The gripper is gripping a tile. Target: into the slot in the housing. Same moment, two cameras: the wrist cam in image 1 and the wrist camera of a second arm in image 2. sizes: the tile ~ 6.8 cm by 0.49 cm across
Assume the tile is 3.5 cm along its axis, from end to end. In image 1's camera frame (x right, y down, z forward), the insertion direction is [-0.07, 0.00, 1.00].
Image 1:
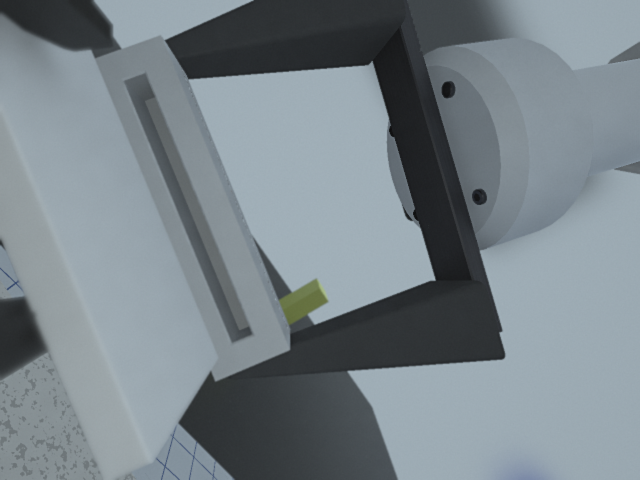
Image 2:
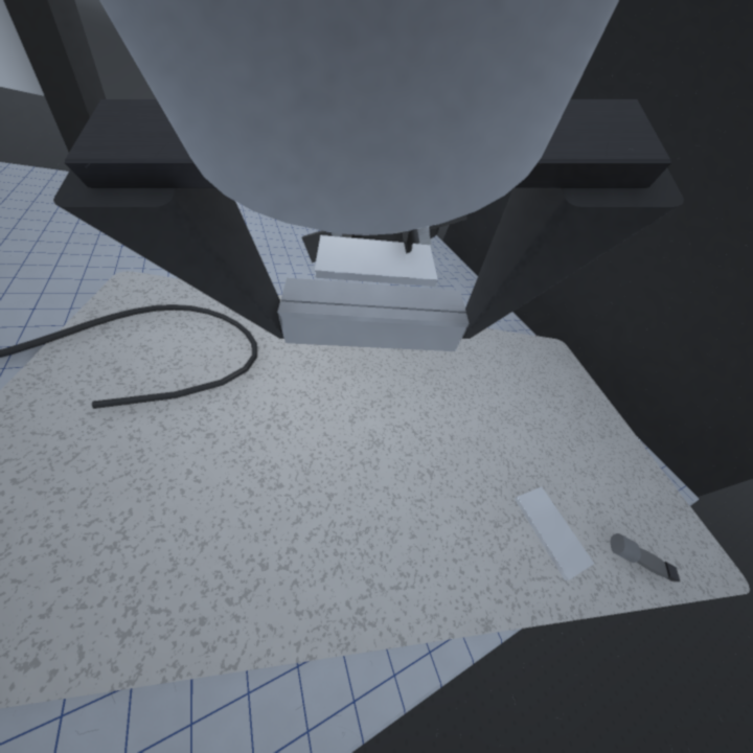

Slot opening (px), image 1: (188, 209)
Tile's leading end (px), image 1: (136, 194)
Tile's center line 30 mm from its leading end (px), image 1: (27, 161)
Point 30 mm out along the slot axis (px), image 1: (140, 194)
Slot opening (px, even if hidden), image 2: (374, 300)
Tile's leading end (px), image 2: (377, 278)
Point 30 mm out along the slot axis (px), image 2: (373, 264)
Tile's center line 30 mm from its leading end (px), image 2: (376, 248)
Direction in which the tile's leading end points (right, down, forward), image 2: [0.02, 0.82, -0.58]
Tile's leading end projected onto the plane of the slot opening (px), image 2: (378, 305)
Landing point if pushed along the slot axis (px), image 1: (172, 205)

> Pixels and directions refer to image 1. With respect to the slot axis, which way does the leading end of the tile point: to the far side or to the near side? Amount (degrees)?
0 deg

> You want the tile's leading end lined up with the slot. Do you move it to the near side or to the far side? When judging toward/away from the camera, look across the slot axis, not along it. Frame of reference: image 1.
Near side

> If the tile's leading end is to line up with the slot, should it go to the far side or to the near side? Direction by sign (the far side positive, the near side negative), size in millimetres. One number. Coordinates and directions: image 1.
-3.9

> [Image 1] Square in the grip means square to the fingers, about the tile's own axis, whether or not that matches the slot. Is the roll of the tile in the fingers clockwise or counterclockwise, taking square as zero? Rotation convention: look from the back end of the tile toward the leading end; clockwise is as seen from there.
Counterclockwise
